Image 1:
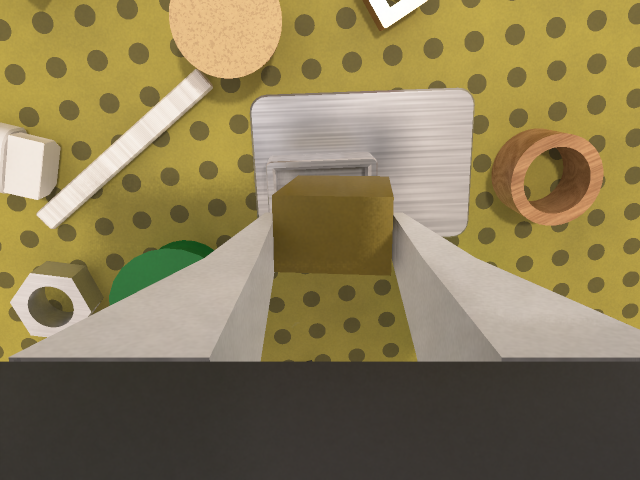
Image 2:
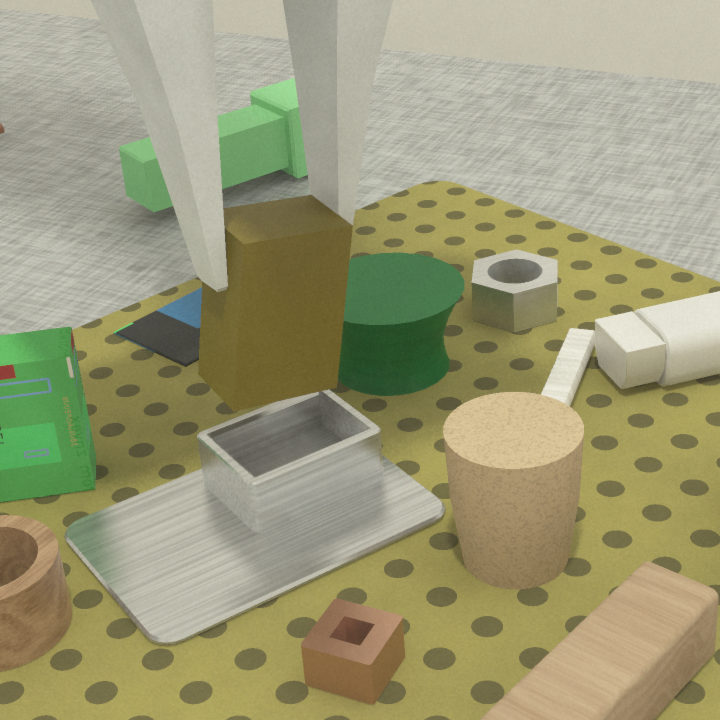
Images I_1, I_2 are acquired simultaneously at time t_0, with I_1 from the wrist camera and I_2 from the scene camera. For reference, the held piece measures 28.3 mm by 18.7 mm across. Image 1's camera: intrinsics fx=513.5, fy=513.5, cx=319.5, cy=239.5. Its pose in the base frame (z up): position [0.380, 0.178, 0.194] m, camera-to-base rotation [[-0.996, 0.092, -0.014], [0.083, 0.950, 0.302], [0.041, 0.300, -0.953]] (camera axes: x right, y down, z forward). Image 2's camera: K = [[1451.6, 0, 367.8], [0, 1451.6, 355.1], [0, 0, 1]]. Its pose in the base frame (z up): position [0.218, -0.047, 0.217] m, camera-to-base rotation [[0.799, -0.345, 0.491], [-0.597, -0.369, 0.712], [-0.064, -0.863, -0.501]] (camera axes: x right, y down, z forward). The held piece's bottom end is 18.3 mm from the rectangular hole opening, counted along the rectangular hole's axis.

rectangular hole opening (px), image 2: (288, 431)
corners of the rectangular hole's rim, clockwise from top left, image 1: (275, 170), (368, 167), (368, 229), (279, 233)
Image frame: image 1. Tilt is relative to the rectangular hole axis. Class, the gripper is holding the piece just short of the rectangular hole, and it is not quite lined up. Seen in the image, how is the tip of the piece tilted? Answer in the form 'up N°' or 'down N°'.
down 4.1°
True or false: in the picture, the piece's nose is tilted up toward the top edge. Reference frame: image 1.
False
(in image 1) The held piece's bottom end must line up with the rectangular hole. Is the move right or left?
left
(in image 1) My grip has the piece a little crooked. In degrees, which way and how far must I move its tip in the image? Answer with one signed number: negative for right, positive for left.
8.2°
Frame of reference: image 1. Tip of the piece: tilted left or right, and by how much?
Right by 8.2°
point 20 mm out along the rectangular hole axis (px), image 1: (326, 215)
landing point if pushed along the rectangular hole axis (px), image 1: (338, 193)
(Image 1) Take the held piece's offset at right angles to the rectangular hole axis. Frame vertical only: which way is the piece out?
Toward the top
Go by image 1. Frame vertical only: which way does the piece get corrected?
Toward the bottom
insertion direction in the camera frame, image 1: [-0.04, -0.30, 0.95]
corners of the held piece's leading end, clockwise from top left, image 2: (198, 374), (298, 352), (336, 387), (233, 411)
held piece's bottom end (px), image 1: (342, 205)
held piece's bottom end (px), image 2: (267, 380)
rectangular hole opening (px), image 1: (323, 201)
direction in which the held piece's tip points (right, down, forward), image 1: [0.10, -0.23, 0.97]
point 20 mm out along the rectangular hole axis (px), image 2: (280, 363)
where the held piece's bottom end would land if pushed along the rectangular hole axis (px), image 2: (274, 443)
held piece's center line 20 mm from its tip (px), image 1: (338, 217)
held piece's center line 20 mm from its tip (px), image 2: (272, 308)
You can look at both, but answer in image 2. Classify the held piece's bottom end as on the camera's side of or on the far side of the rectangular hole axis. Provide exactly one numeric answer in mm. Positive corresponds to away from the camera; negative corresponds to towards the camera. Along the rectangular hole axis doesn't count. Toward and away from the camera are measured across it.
-4.9
